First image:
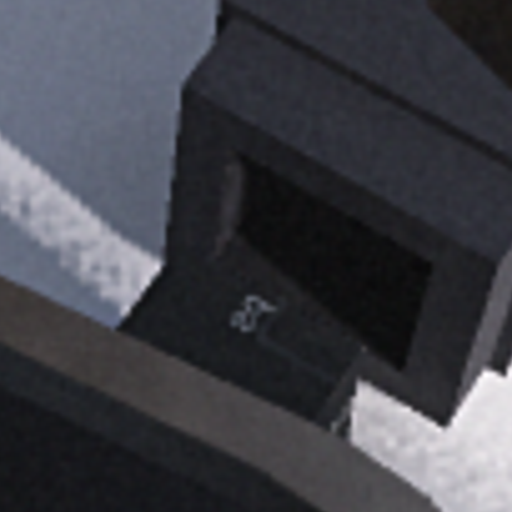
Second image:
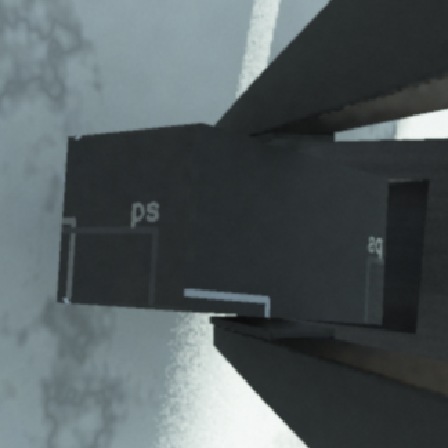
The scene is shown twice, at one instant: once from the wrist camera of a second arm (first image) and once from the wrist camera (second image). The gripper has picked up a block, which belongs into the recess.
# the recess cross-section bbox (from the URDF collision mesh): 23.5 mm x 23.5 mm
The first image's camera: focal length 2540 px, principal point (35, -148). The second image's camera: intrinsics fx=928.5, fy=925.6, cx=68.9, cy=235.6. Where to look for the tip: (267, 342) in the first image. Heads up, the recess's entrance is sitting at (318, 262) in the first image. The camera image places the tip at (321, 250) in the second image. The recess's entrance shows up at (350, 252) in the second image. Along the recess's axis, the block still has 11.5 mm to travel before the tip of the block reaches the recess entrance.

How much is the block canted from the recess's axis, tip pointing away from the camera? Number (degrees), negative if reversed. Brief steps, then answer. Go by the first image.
Tip at (267, 342)
10 mm back along its center line: (214, 417)
If it were straight, that would be at (214, 417)
The difference has a component of 0.0 px farther from the camera
At about 4.15 px/mm, that's 0.0 / 4.15 = 0.0 mm
Its rear end leans asin(0.0 / 10) = 0° that way
Answer: 0
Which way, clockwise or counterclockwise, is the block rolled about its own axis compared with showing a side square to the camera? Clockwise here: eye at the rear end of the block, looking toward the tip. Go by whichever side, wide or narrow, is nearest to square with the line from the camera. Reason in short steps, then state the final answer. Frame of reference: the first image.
Across its tip, its midline runs from (185, 294) to (352, 391)
Square to the camera, that would run from (188, 284) to (348, 401)
So it's rolled about 14° counterclockwise
Answer: counterclockwise
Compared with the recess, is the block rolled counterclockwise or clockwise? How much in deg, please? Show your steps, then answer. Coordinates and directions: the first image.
Across its tip, its midline runs from (185, 294) to (352, 391)
Matched to the recess, that would run from (185, 292) to (352, 393)
So it's rolled about 3° counterclockwise
Answer: counterclockwise, 3 degrees
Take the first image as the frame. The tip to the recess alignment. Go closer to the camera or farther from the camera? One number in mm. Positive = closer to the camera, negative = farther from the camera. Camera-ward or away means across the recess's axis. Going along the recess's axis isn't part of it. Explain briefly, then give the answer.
The first image: tip at (267, 342), recess at (318, 262)
The second image: tip at (321, 250), recess at (350, 252)
Let g be the gap along the axis, d the offset away from the first image's camera, and s the offset to the right in the first image
s ≈ 0.4 mm
In the first image it looks 9.5 mm out along the axis: 0.88 g + 0.47 d = 9.5
In the second image it looks 4.2 mm out along the axis: 0.48 g + 0.87 d + 0.09 s = 4.2
Solving: g = 11.7 mm, d = -1.7 mm
Answer: -1.7
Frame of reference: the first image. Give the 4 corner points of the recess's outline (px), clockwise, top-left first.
(229, 146), (434, 263), (403, 373), (213, 260)
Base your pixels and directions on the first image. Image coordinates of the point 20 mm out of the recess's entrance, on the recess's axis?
(215, 408)
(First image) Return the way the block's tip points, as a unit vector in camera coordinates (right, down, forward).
[0.57, -0.64, 0.52]
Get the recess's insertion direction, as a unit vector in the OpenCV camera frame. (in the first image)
[0.57, -0.64, 0.52]
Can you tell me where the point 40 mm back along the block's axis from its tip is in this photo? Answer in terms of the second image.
(148, 222)
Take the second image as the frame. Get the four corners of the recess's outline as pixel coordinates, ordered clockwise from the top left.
(293, 178), (429, 179), (416, 334), (280, 317)
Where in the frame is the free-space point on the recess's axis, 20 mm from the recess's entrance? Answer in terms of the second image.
(282, 240)
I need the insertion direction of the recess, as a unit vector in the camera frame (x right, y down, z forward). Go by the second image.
[0.70, 0.10, 0.70]
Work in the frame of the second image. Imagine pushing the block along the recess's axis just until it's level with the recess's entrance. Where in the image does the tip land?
(358, 256)
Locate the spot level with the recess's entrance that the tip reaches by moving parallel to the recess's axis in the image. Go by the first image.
(325, 259)
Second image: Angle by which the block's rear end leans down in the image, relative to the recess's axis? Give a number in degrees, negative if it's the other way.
0
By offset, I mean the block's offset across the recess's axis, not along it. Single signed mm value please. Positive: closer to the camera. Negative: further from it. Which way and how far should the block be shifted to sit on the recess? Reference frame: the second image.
-1.4
